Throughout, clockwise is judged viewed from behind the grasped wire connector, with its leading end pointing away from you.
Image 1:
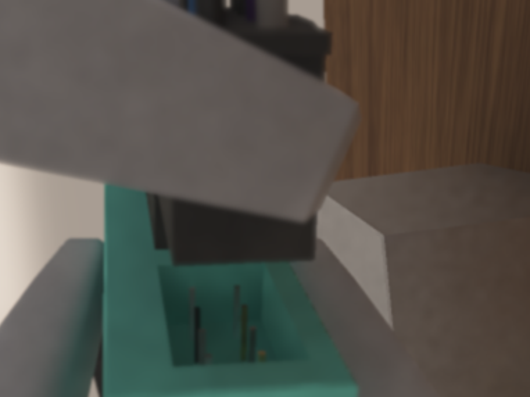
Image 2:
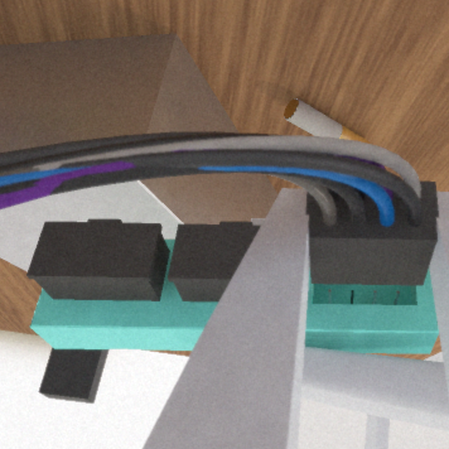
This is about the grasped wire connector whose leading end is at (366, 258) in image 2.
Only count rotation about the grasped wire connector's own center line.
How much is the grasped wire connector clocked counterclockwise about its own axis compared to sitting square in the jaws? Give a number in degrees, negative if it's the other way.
0
